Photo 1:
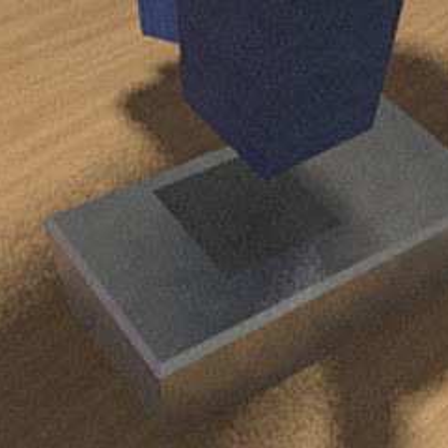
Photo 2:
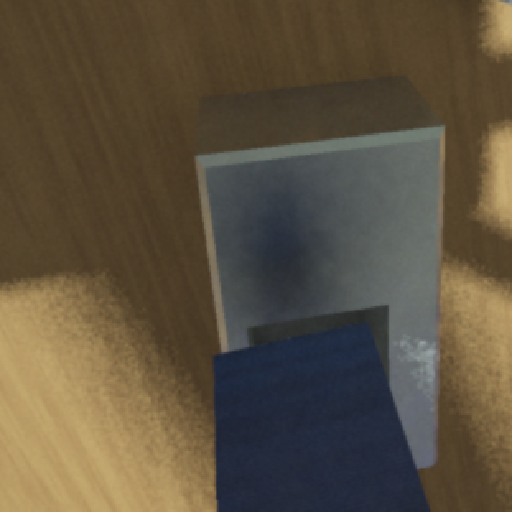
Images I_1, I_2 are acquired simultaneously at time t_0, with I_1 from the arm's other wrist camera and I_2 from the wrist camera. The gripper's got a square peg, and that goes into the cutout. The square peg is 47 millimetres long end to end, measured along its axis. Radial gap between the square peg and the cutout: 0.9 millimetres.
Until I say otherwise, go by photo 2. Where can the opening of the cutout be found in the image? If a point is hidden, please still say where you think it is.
(321, 370)
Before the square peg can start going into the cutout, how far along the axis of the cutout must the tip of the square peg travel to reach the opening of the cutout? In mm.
12 mm
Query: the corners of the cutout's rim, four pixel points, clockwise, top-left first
(246, 327), (388, 304), (389, 408), (258, 432)
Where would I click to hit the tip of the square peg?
(298, 388)
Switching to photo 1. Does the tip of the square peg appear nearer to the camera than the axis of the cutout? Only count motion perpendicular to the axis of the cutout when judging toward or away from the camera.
No
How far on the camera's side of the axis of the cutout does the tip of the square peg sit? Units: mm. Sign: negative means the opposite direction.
-11
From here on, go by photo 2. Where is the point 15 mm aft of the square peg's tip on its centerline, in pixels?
(313, 477)
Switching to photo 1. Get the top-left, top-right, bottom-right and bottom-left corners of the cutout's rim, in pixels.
(151, 191), (263, 146), (342, 223), (228, 279)
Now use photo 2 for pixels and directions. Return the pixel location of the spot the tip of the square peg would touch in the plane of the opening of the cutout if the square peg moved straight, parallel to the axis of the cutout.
(291, 334)
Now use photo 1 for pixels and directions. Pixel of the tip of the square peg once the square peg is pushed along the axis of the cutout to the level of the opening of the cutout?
(272, 173)
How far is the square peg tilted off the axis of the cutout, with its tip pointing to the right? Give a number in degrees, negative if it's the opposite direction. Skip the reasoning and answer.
0.0
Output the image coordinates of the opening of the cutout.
(246, 207)
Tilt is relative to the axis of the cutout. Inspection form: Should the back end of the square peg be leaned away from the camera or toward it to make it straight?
The back end should be leaned 2.1° away from the camera.
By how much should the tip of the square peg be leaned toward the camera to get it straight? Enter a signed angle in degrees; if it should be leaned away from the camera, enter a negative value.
2.1°
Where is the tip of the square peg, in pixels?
(277, 120)
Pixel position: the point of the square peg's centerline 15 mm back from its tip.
(284, 36)
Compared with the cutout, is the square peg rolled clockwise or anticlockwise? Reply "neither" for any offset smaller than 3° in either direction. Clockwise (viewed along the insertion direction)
neither
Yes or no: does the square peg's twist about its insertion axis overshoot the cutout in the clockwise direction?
No
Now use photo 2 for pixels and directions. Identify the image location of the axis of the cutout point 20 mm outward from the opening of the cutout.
(340, 471)
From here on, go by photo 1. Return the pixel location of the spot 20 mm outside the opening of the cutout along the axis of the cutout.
(251, 110)
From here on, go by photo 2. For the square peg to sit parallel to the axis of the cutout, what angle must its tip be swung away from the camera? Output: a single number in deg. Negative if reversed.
+1.4
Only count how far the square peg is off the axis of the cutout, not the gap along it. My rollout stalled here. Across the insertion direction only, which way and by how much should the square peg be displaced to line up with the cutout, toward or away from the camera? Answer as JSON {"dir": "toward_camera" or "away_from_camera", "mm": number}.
{"dir": "away_from_camera", "mm": 11}
